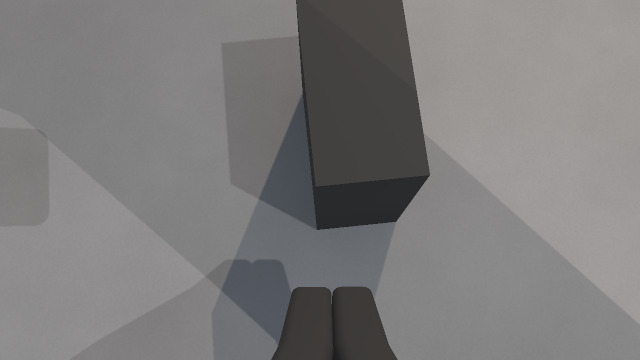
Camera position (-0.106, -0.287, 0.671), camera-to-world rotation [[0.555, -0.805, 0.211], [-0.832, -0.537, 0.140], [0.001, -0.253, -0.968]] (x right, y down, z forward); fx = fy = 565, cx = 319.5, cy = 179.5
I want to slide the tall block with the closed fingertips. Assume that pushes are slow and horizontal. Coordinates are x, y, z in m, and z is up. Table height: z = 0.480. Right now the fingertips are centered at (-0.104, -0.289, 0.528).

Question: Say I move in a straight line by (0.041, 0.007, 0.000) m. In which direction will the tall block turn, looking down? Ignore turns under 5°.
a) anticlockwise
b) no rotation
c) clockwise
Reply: a

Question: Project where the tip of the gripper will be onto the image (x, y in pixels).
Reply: (396, 173)

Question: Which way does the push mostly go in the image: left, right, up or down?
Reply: up

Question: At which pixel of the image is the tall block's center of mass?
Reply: (352, 125)

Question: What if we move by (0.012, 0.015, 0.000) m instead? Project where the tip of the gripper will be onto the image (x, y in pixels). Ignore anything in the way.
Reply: (310, 249)
